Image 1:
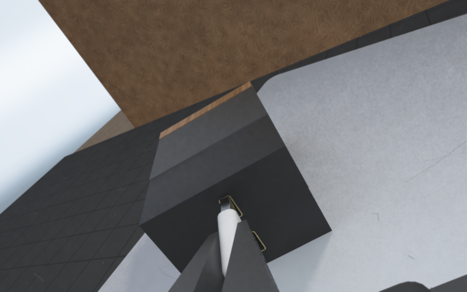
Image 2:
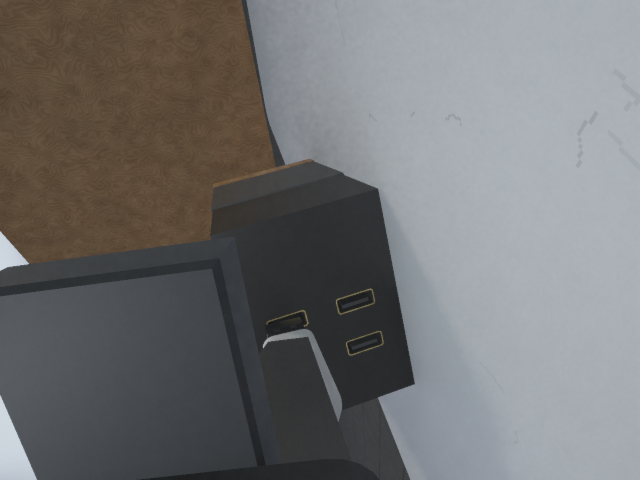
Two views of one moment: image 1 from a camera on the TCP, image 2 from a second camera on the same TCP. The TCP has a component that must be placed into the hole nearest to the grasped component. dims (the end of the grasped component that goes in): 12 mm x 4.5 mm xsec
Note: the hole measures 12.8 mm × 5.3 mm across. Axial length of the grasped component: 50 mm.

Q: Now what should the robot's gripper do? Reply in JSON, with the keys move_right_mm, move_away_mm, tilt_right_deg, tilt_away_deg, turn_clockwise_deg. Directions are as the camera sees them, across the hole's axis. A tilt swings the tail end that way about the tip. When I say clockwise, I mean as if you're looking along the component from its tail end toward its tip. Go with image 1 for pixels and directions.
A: {"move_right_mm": 0.6, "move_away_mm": 1.5, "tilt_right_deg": 0, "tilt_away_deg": 0, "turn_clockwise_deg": -5}
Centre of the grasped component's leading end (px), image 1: [229, 207]
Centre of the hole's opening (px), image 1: [230, 208]
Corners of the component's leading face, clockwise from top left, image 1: [219, 199], [228, 195], [239, 215], [230, 218]
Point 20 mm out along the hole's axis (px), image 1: [235, 235]
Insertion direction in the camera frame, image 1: [-0.09, -0.41, 0.91]
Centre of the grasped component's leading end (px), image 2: [283, 326]
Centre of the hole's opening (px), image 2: [287, 323]
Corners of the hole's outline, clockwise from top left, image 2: [267, 322], [303, 310], [307, 324], [271, 335]
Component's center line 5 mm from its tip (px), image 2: [285, 333]
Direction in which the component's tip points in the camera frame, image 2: [-0.22, -0.26, 0.94]
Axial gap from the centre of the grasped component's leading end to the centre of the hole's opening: 0.0015 m
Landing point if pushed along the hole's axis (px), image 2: [282, 324]
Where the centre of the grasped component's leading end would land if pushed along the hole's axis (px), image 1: [229, 205]
